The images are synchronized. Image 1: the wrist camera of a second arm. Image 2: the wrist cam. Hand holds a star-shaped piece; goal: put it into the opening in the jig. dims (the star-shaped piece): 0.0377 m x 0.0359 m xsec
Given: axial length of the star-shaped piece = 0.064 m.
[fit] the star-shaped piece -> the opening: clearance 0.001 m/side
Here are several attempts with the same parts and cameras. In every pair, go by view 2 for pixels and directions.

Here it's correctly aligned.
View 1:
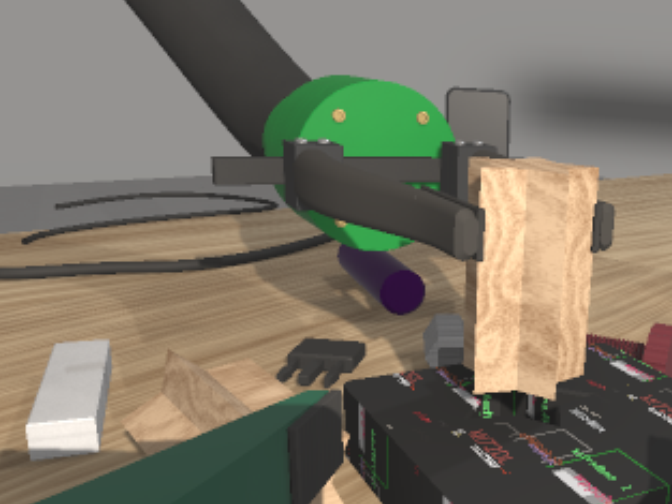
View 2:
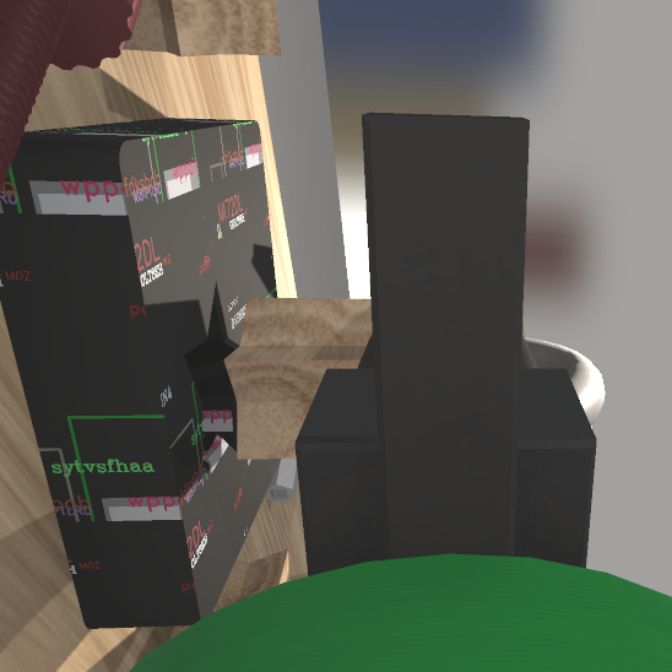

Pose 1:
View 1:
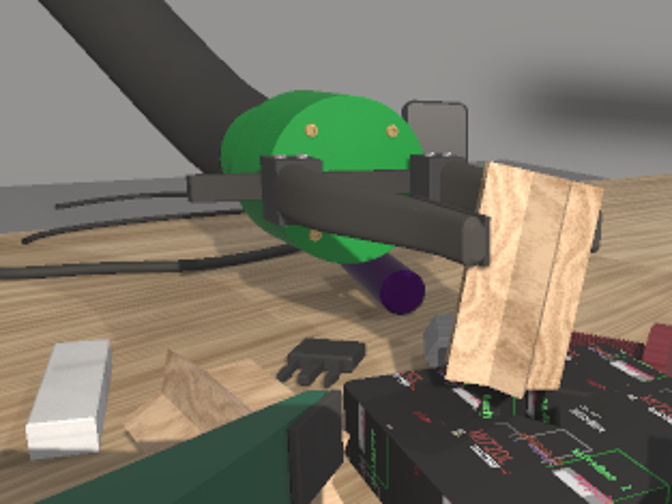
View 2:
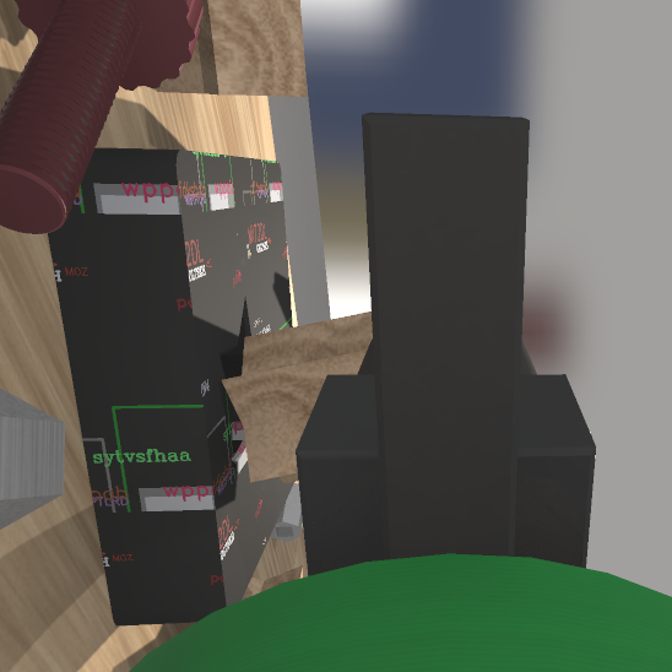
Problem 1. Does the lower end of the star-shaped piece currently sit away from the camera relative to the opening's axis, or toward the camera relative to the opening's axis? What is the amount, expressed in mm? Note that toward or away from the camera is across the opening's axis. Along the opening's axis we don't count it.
toward, 6.0 mm

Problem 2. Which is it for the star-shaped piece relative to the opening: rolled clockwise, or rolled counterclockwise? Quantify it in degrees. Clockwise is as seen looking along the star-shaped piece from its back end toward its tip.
clockwise, 7°
